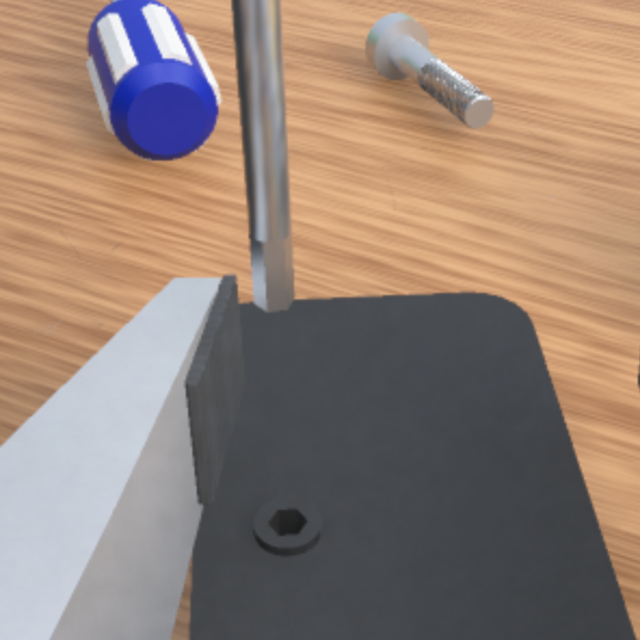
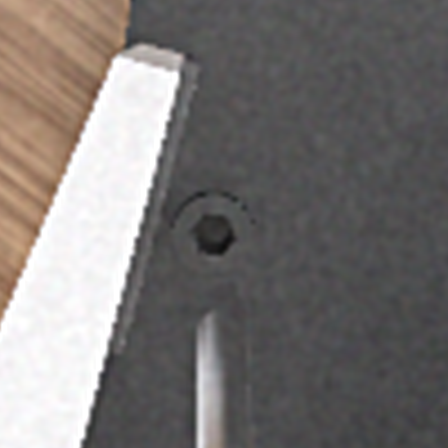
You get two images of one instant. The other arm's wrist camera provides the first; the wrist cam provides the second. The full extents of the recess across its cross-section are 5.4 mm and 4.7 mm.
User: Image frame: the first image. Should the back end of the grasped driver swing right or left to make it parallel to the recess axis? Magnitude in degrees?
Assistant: Right, 0.4 degrees
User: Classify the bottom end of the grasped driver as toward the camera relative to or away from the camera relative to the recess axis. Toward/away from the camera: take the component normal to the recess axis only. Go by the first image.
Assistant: Away
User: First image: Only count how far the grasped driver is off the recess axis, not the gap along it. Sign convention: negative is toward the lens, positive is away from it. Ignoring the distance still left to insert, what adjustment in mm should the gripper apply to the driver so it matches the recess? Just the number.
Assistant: -3
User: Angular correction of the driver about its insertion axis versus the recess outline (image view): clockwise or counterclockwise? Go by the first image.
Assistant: clockwise
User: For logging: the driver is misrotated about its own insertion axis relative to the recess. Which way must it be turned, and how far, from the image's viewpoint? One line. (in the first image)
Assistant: clockwise 8.4 degrees
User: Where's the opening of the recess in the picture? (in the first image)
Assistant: (287, 522)
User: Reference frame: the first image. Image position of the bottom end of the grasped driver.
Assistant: (274, 302)
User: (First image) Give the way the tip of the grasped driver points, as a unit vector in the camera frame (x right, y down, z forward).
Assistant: [-0.03, 0.77, 0.64]
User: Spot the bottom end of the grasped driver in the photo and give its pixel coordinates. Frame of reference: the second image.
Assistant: (220, 302)
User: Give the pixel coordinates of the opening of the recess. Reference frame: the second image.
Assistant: (213, 235)
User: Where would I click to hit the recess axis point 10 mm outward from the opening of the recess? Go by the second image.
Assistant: (214, 261)
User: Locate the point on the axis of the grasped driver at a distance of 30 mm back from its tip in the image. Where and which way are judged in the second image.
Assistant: (223, 407)
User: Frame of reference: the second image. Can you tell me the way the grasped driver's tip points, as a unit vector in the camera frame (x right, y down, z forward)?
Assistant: [0.01, -0.46, 0.89]
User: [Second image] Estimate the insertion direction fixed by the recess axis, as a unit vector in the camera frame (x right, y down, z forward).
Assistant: [0.00, -0.46, 0.89]
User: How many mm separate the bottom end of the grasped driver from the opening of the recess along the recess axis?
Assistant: 34 mm
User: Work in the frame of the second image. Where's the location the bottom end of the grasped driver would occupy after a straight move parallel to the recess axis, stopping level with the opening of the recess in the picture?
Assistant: (215, 207)
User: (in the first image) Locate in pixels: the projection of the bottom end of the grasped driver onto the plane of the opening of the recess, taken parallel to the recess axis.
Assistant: (285, 504)
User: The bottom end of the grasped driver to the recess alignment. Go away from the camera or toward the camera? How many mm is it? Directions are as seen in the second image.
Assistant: Away, 3 mm
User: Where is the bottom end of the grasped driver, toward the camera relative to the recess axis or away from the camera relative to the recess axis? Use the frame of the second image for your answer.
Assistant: Toward
